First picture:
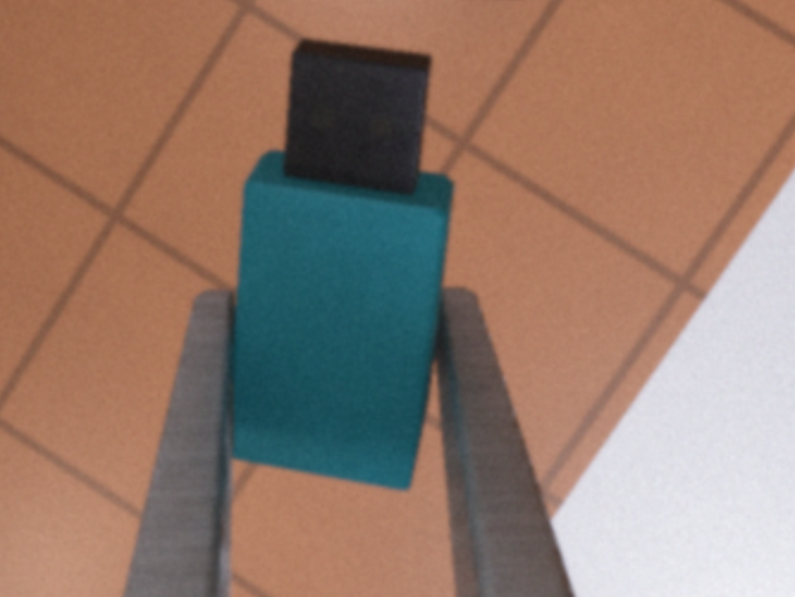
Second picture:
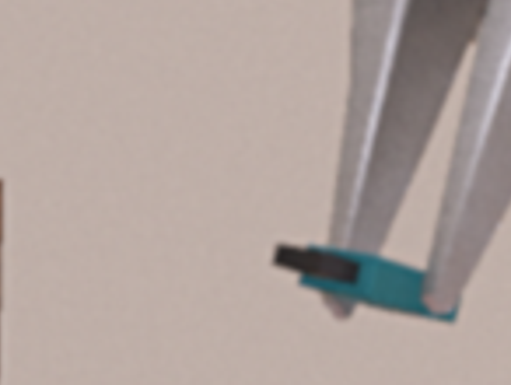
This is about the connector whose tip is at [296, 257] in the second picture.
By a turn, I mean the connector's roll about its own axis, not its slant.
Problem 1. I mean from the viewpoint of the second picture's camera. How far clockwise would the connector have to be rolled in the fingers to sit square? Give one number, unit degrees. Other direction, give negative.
-12
